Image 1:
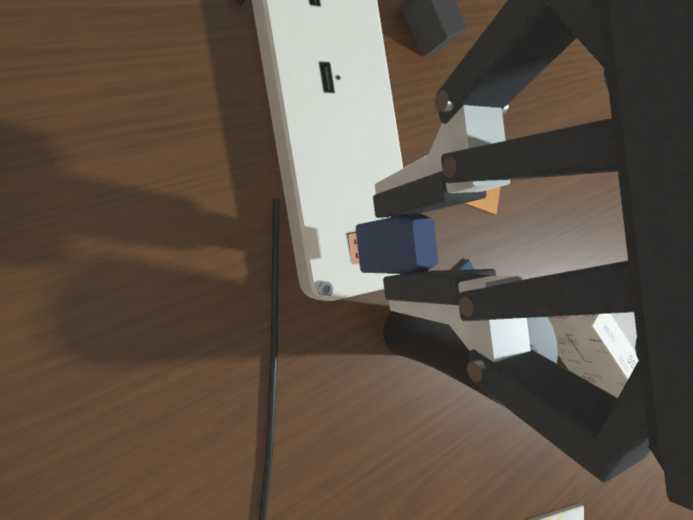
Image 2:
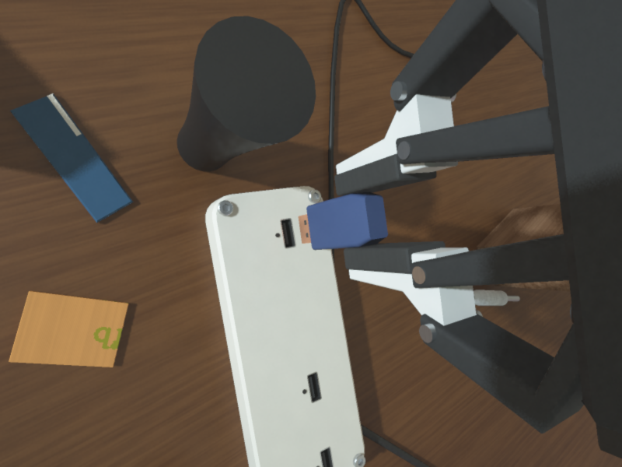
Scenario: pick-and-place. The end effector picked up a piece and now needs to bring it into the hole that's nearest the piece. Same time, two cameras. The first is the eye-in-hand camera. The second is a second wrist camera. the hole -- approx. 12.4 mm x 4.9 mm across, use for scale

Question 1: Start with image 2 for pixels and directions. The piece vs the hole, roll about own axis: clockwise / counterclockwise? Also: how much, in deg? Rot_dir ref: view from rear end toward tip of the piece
clockwise, 3°
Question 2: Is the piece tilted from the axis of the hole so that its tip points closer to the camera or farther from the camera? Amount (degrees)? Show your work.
If it were straight, the piece would be seen about 28° from end-on
It's seen about 30° from end-on
Its rear end leans 30 - 28 = 2° farther from the camera, so its tip points closer to the camera
Answer: closer, 2°
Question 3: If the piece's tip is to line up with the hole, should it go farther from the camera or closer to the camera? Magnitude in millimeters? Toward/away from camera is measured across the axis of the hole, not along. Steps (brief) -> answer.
Image 2: tip at [304, 229], hole at [288, 233]
Image 1: tip at [354, 248], hole at [354, 247]
Let g be the gap along the axis, d the offset away from image 2's camera, and s the offset downward in image 2
s ≈ -0.7 mm
In image 2 it looks 7.1 mm out along the axis: 0.43 g + 0.9 d = 7.1
In image 1 it looks 0.1 mm out along the axis: 0.47 g - 0.88 d + 0.01 s = 0.1
Solving: g = 7.9 mm, d = 4.1 mm
Answer: closer, 4.1 mm
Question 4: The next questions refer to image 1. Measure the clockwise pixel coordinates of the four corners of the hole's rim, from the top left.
[346, 233], [356, 231], [361, 260], [351, 262]
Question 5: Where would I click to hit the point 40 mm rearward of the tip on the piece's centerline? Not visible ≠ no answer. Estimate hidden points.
[411, 243]
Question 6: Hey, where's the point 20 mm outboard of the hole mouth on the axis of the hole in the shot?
[379, 243]
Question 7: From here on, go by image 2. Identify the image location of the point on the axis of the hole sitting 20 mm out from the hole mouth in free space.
[309, 230]
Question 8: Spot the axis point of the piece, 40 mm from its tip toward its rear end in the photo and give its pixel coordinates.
[362, 219]
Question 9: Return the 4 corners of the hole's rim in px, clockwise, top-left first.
[280, 220], [290, 218], [295, 246], [285, 247]
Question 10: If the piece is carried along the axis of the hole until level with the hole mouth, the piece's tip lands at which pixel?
[296, 230]
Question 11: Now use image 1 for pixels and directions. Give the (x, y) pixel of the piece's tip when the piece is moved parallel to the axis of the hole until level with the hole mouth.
[345, 249]
